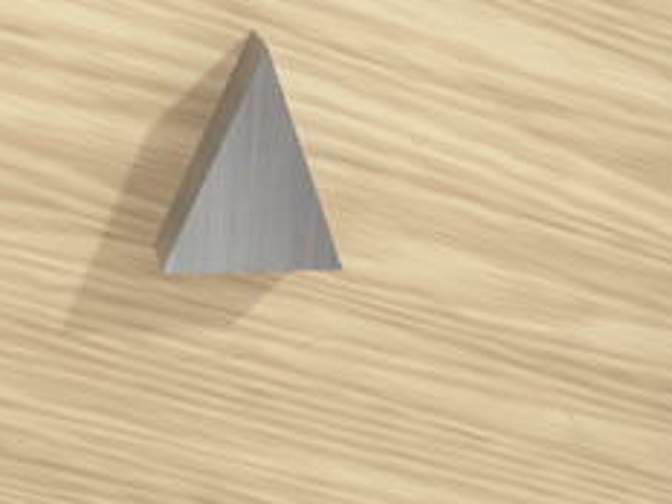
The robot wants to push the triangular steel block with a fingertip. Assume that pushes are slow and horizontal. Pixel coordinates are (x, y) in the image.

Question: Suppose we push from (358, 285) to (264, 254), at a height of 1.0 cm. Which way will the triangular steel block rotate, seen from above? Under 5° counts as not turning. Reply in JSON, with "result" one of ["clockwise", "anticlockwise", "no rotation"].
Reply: {"result": "no rotation"}
